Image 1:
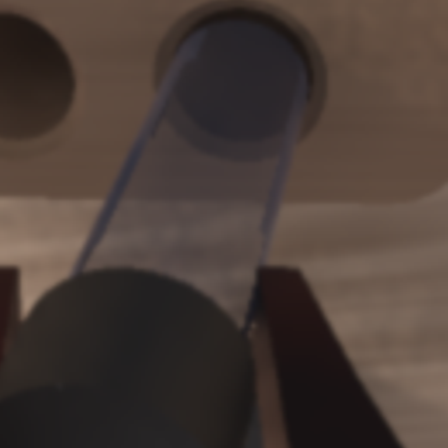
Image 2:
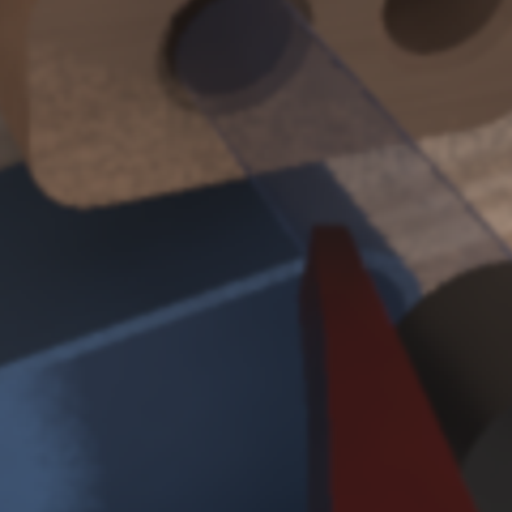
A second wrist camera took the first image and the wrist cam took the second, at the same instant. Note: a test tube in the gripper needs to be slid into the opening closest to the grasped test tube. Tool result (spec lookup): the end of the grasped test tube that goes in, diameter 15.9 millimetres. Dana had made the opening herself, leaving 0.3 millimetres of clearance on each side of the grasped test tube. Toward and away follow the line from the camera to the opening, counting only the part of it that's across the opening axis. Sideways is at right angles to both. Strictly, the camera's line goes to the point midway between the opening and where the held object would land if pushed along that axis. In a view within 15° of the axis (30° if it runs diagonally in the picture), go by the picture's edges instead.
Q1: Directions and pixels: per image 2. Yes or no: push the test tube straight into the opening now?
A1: Yes. It's lined up and straight, so push it straight in.
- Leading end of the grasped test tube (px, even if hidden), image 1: (238, 84)
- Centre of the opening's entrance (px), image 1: (239, 82)
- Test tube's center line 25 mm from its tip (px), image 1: (202, 184)
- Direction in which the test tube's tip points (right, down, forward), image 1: [0.21, -0.54, 0.82]
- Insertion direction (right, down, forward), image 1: [0.21, -0.54, 0.82]
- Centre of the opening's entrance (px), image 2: (235, 45)
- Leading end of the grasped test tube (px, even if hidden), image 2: (235, 44)
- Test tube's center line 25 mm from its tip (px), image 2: (325, 156)
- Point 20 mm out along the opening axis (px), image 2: (305, 132)
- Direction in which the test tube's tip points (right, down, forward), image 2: [-0.21, -0.57, 0.80]
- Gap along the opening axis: 0 mm
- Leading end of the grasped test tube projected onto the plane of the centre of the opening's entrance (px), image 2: (235, 44)
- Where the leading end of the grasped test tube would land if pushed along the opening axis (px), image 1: (239, 83)
